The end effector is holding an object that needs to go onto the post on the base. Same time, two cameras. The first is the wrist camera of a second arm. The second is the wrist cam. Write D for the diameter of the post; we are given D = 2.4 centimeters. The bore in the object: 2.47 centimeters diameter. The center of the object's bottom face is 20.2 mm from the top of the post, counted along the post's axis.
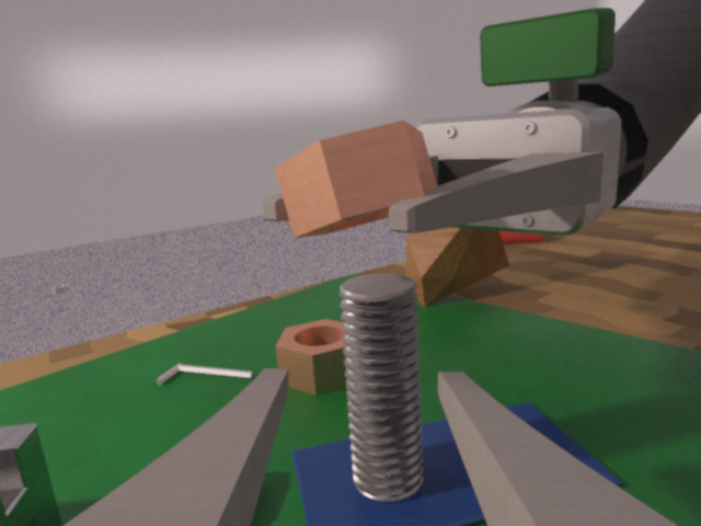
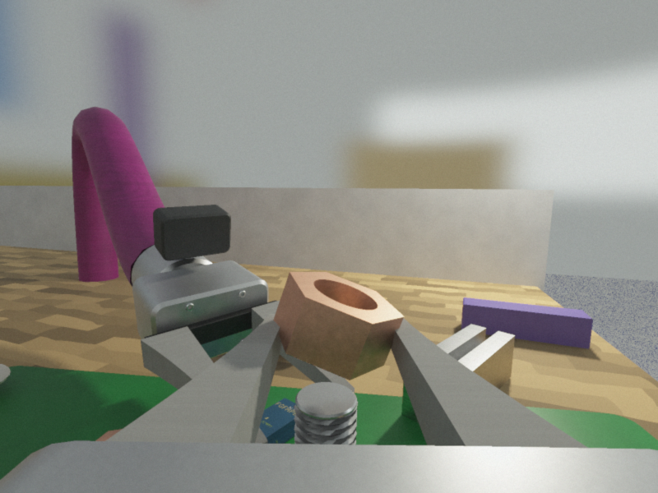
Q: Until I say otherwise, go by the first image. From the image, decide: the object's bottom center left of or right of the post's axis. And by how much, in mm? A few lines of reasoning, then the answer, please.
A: Bottom at (369, 218), post at (377, 283)
Gap along the axis ≈ 20.2 mm
Pushed straight on, it lands at (373, 285)
Its miss has a component of 4.6 px left
Scale that way ≈ 3.34 px/mm
Offset = 4.6 / 3.34 = 1.4 mm
Answer: 1.4 mm left

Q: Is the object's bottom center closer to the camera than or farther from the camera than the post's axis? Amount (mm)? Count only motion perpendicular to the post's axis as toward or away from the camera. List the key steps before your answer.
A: The first image: bottom at (369, 218), post at (377, 283)
The second image: bottom at (327, 343), post at (326, 397)
Let g be the gap along the axis, d the offset away from the first image's camera, and s the offset to the right in the first image
s ≈ -1.4 mm
In the first image it looks 18.7 mm out along the axis: 0.95 g + 0.3 d = 18.7
In the second image it looks 18.5 mm out along the axis: 0.86 g - 0.41 d - 0.31 s = 18.5
Solving: g = 20.2 mm, d = -1.7 mm
Answer: 1.7 mm closer

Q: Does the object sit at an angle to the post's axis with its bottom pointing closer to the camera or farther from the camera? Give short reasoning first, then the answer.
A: If it were straight, the object would be seen about 80° from end-on
It's seen about 94° from end-on
Its tail end leans 94 - 80 = 14° farther from the camera, so its bottom points closer to the camera
Answer: Closer

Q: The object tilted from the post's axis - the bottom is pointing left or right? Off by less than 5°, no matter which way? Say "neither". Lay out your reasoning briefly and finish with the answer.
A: Bottom at (369, 218)
20 mm back along its center line: (350, 151)
If it were straight, that would be at (365, 147)
The difference has a component of 15.2 px left
At about 3.55 px/mm, that's 15.2 / 3.55 = 4.3 mm
Its tail end leans asin(4.3 / 20) = 12° that way, so its bottom points right
Answer: Right
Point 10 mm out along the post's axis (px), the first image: (376, 251)
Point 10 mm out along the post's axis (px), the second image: (326, 371)
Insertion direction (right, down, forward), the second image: [-0.02, 0.99, 0.13]
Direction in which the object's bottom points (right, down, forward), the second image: [-0.33, 0.93, 0.18]
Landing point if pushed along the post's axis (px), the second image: (326, 393)

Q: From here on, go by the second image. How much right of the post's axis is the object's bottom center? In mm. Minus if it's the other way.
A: 0.0

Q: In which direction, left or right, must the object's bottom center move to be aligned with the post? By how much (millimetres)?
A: 0.0 mm
